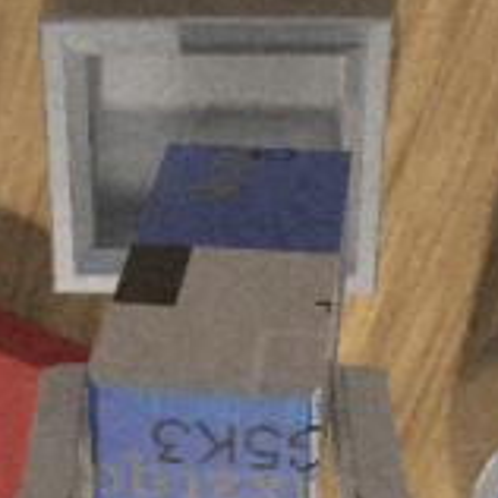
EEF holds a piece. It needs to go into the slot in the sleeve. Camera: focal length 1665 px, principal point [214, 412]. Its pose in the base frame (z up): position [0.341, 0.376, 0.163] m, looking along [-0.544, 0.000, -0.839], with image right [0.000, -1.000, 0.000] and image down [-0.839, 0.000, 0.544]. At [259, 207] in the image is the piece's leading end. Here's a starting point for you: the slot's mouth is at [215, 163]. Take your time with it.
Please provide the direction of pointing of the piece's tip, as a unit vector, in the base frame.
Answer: [0.00, -0.12, -0.99]

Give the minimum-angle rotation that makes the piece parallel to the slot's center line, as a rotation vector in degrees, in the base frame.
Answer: [7, 0, 0]

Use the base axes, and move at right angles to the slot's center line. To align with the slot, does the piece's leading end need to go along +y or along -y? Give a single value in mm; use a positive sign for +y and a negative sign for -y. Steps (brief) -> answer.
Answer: Move right ≈ -4.2 mm, along [0.03, -1.00, 0.00]
Move to the far side ≈ -1.7 mm, along [-1.00, -0.03, 0.00]
y: -4.2 × -1.0 + -1.7 × -0.03 = 4.3 mm
Answer: 4.3

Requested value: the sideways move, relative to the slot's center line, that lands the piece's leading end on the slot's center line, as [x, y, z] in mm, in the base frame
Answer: [1.6, 4.3, 0.0]

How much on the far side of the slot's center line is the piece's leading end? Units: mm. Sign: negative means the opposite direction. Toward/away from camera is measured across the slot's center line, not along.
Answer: 1.7

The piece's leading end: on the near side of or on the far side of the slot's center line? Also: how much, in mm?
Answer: 1.7 mm to the far side

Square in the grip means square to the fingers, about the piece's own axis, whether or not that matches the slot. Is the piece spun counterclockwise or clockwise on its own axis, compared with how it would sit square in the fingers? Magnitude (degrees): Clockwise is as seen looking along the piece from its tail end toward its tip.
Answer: 0 degrees

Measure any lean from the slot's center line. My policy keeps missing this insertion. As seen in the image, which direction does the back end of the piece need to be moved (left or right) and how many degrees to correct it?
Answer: Right, 7 degrees

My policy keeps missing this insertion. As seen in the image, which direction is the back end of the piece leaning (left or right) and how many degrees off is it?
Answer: Left, 7 degrees

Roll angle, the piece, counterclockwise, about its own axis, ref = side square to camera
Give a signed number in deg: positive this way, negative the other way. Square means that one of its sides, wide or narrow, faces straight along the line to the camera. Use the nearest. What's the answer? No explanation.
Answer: 11
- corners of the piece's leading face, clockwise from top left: [179, 147], [342, 156], [337, 264], [180, 255]
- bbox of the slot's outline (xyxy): [83, 61, 347, 258]
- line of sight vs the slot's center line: 24 degrees
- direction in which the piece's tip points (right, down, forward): [0.12, -0.54, 0.83]
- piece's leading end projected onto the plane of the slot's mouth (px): [258, 178]
